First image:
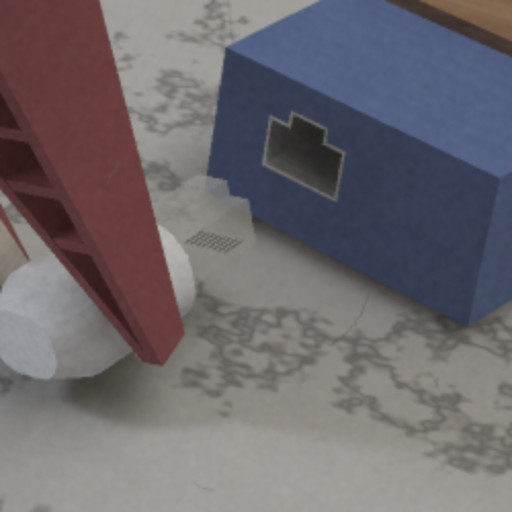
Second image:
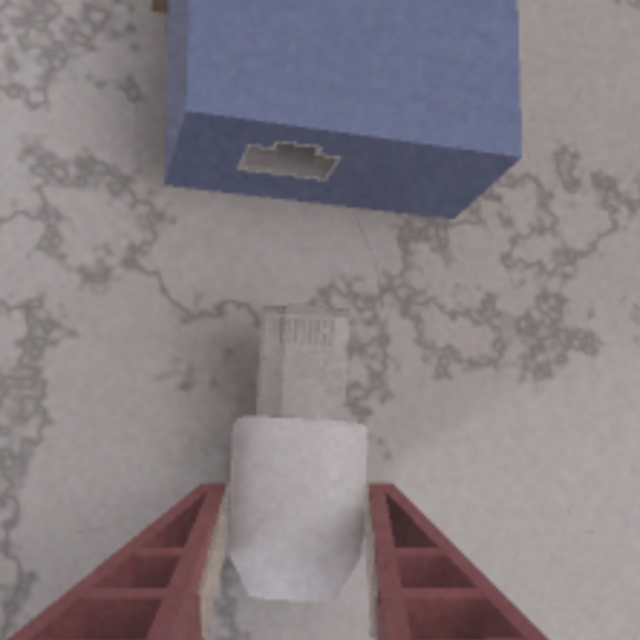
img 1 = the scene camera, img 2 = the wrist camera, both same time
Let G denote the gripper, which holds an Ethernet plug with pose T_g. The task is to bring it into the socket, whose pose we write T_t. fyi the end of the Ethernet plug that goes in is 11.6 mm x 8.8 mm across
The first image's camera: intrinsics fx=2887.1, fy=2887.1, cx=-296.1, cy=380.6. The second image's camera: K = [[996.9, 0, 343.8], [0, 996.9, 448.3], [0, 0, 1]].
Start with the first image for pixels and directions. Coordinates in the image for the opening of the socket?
(303, 158)

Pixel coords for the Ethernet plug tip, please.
(220, 212)

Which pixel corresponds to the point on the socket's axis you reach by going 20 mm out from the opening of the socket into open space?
(211, 207)

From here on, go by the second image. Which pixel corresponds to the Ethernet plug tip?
(306, 311)

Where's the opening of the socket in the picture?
(288, 163)

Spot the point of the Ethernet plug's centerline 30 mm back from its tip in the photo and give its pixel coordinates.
(295, 533)

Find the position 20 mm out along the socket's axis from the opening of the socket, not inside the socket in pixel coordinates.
(287, 302)

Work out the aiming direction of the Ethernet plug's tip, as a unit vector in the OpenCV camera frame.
[0.05, -1.00, 0.04]

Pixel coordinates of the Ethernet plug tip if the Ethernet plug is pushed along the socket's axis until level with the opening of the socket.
(307, 162)

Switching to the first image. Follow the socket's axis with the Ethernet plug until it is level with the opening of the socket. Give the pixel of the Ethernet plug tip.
(318, 159)

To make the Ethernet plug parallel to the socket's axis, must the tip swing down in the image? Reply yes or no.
yes

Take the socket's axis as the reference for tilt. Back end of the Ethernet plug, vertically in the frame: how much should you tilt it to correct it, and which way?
4°, up

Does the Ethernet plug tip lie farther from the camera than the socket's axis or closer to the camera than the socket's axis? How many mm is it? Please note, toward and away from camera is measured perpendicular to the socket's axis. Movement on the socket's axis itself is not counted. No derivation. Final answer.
closer, 2.4 mm

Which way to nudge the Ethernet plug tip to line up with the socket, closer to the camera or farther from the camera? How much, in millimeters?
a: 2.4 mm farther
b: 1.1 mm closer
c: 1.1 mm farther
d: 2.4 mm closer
a

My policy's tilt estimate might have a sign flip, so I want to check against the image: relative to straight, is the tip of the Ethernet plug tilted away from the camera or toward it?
The tip is tilted toward the camera.

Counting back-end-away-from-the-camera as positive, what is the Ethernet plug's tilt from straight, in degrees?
6 degrees

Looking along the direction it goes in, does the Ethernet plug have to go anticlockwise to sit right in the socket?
No

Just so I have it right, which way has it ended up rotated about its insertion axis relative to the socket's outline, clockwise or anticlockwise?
Anticlockwise
